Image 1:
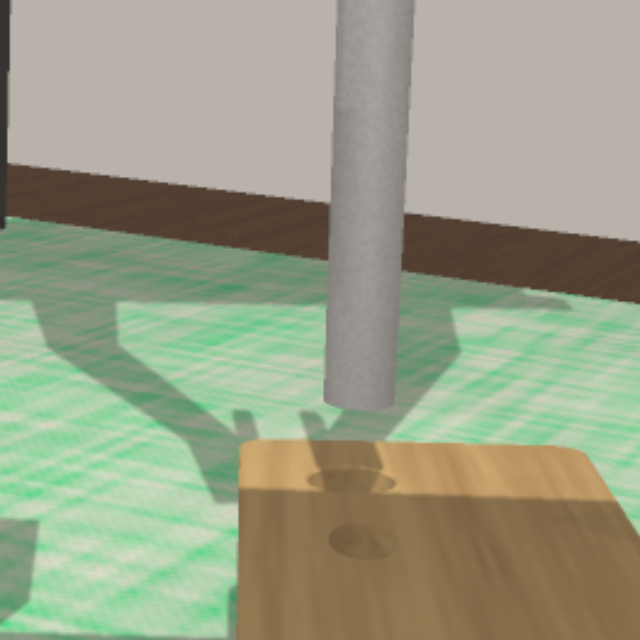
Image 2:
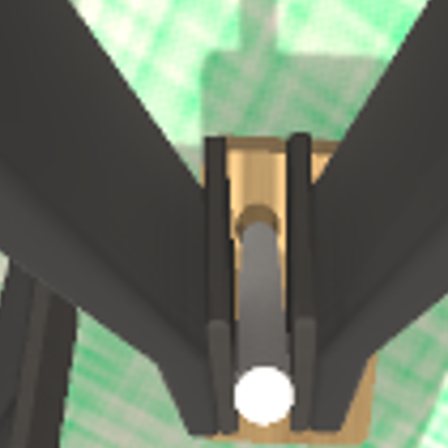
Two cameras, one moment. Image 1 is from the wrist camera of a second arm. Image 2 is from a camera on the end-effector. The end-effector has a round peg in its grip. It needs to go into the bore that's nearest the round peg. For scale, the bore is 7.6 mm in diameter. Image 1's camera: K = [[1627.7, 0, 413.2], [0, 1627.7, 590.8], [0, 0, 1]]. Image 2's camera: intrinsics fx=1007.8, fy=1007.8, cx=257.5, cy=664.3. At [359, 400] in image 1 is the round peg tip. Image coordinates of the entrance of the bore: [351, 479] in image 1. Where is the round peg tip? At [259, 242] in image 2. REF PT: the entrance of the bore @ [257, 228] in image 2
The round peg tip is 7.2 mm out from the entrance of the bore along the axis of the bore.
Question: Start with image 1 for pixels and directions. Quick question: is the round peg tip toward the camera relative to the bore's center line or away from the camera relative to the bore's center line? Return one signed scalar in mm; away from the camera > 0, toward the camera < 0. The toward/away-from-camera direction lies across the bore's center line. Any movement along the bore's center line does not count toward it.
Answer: -0.7
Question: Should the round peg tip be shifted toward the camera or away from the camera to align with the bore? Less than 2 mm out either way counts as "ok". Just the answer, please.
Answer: ok
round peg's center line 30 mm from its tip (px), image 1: [375, 25]
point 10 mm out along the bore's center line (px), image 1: [356, 366]
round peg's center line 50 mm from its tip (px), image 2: [262, 331]
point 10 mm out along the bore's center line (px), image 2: [258, 241]
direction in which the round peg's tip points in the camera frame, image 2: [0.00, -0.56, 0.83]
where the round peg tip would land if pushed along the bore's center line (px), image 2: [259, 233]
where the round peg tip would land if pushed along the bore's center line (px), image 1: [355, 481]
